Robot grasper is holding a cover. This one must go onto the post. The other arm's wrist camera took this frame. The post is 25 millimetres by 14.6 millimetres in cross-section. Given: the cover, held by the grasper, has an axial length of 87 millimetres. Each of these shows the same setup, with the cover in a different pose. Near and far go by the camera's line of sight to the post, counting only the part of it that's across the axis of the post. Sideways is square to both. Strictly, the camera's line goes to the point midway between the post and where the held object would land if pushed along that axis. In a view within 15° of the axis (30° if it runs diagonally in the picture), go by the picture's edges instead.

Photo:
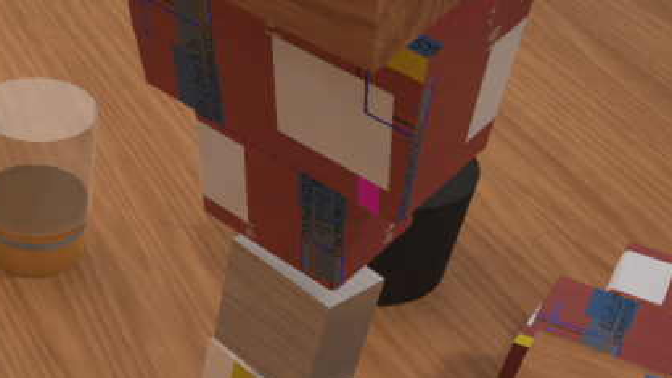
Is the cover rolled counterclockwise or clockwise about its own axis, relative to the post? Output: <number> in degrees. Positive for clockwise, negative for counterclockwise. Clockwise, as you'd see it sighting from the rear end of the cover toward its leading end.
-3.6

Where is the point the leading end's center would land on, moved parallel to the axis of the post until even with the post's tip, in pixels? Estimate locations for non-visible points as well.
(291, 269)

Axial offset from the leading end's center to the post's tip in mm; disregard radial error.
12.0 mm

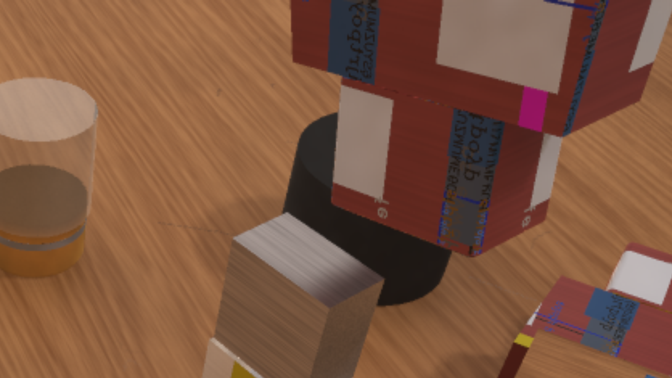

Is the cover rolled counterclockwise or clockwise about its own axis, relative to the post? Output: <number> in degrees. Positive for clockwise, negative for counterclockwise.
0.0

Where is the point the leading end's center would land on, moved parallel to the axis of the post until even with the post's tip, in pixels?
(414, 269)

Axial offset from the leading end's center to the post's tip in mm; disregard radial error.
13.0 mm

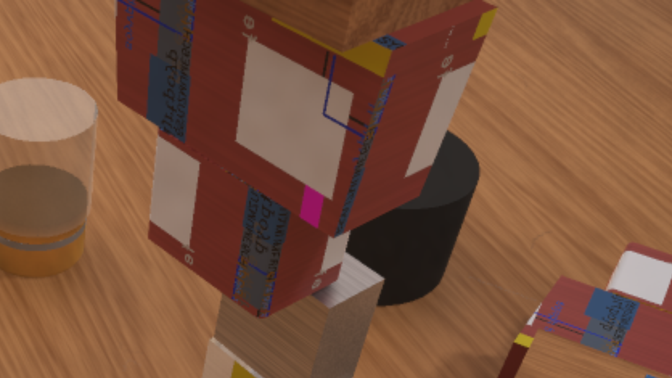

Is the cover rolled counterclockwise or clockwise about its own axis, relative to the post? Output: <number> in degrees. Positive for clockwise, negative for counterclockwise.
0.0

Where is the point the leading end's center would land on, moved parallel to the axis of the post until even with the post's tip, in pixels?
(240, 260)

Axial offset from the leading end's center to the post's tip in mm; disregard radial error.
0.6 mm

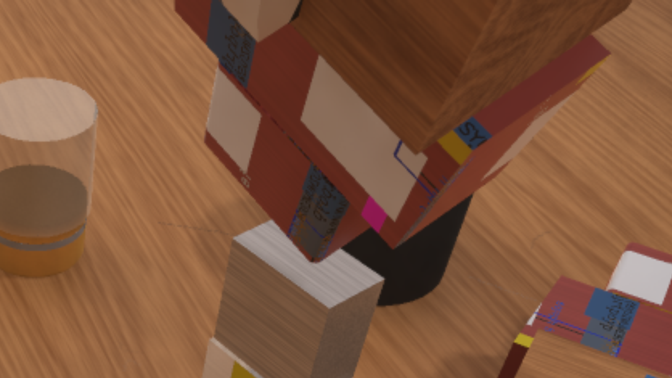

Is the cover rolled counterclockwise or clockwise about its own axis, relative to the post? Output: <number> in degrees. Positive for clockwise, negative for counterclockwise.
1.2

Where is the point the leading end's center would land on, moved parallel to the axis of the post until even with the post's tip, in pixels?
(281, 258)

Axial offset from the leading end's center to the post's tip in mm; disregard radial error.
19.1 mm
